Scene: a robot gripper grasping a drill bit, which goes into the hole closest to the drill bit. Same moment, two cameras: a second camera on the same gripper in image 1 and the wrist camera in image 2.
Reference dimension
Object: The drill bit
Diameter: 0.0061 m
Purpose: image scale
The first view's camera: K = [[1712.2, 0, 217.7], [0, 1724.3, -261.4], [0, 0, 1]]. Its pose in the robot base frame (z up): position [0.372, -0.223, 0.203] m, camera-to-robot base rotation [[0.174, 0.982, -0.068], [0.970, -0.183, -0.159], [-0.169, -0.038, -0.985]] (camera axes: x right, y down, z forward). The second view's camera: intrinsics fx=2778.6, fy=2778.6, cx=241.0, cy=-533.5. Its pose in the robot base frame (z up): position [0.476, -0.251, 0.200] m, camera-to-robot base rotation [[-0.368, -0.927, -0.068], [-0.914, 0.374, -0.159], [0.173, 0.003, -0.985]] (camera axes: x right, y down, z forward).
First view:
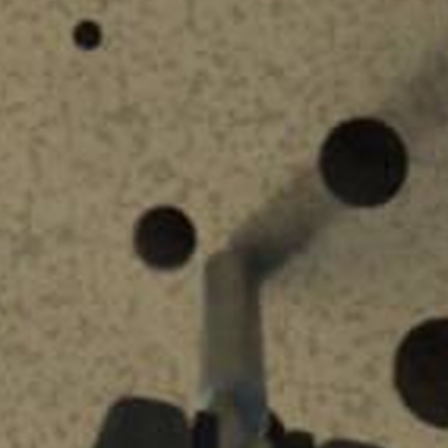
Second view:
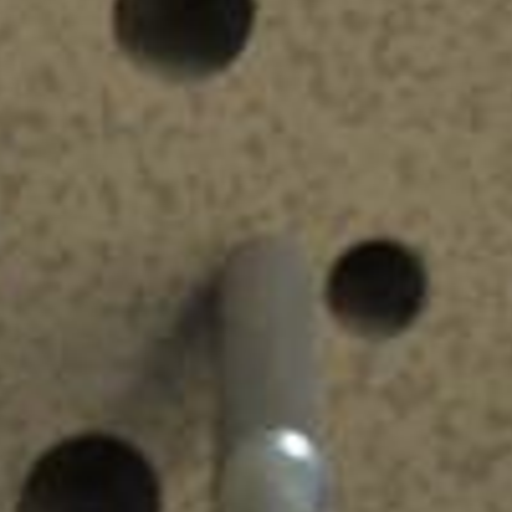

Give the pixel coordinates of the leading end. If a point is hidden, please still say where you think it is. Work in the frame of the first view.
(229, 276)
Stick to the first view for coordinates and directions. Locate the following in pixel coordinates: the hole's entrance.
(165, 237)
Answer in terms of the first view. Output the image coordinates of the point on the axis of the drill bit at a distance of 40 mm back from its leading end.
(233, 431)
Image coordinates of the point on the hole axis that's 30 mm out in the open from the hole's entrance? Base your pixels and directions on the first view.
(98, 321)
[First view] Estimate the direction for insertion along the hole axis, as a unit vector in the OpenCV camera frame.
[0.17, 0.04, 0.98]
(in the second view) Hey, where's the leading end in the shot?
(264, 278)
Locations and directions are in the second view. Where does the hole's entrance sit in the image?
(376, 293)
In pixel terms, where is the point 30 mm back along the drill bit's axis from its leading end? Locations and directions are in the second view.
(269, 442)
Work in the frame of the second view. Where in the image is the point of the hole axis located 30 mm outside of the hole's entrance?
(497, 455)
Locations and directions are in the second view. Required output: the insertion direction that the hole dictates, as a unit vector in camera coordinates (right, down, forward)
[-0.17, 0.00, 0.98]
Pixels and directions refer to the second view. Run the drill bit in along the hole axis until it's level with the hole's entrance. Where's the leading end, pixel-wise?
(260, 271)
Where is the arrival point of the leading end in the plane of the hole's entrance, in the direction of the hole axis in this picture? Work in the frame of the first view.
(232, 272)
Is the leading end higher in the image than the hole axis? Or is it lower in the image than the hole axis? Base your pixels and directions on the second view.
higher
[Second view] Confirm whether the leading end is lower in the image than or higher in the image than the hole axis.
higher
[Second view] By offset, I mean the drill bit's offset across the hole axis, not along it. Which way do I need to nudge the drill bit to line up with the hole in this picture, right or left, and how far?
Right, 7.7 mm
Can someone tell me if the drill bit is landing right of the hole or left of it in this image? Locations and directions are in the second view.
It's landing left of it.
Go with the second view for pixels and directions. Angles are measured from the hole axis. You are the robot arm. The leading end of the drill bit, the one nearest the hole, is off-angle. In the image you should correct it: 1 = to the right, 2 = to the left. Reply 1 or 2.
2
